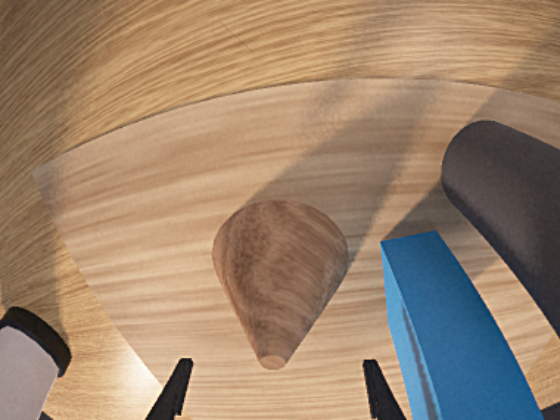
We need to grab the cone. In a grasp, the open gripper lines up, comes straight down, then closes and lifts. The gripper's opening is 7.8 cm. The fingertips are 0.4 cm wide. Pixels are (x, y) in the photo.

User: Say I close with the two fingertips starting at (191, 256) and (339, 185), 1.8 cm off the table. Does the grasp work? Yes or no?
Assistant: No
